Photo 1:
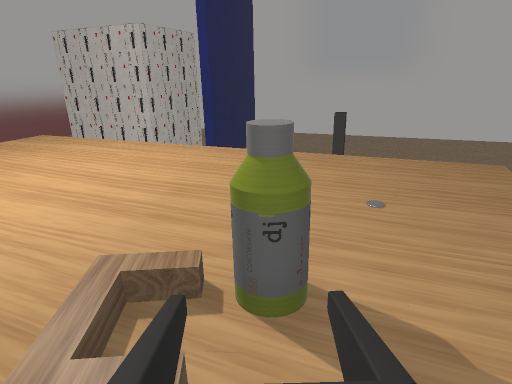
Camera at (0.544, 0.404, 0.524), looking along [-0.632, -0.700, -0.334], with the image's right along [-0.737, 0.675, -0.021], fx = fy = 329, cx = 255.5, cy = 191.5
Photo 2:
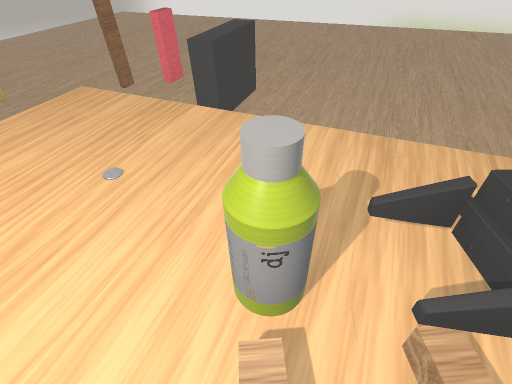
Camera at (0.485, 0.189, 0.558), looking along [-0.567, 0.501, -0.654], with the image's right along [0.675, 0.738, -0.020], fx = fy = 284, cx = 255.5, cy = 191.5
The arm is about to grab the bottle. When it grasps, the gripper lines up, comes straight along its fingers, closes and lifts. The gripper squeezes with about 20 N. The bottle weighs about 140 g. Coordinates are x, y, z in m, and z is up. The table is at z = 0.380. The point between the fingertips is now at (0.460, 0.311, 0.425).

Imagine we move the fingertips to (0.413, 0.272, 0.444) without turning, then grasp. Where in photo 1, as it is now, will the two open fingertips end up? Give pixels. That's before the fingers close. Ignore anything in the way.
(216, 213) and (322, 211)

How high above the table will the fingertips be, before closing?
0.064 m

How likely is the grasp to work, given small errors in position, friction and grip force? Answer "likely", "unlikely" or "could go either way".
likely

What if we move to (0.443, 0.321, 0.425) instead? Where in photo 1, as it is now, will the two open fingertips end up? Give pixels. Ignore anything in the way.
(230, 298) and (368, 294)

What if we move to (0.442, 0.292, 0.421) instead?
(198, 278) and (318, 275)
